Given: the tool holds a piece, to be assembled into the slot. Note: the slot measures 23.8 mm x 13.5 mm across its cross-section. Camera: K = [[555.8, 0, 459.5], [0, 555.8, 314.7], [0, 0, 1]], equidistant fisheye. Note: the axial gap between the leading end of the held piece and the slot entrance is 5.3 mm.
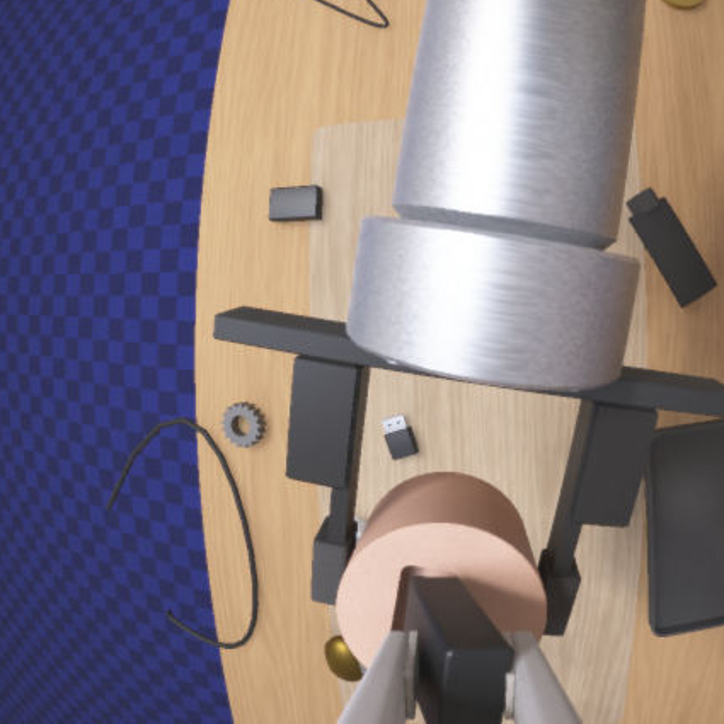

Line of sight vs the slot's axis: 31°
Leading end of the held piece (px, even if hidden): [430, 619]
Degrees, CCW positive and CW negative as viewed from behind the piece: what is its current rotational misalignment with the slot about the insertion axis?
3°
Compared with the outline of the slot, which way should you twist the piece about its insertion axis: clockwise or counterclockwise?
Twist it clockwise.
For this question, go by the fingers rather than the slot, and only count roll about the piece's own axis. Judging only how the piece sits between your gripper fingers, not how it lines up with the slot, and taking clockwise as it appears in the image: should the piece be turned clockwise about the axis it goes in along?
No
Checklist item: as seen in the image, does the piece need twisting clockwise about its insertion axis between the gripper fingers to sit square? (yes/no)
No
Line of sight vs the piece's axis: 29°
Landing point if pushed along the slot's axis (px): [431, 608]
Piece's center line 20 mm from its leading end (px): [453, 663]
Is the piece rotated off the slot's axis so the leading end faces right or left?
Left
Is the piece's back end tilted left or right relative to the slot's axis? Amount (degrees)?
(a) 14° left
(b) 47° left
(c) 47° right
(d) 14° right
d
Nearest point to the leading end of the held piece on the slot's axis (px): [421, 623]
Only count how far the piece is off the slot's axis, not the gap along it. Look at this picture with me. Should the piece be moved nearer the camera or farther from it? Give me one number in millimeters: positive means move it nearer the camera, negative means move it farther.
-1 mm
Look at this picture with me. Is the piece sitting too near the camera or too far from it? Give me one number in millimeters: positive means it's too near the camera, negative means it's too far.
+1 mm
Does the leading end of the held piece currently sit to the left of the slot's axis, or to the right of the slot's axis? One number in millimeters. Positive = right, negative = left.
2
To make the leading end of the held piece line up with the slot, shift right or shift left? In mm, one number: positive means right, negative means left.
-2
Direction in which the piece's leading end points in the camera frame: [-0.26, 0.08, 0.96]
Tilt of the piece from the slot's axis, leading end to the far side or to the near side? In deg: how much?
6° to the far side
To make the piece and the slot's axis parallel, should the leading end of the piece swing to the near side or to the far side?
Near side
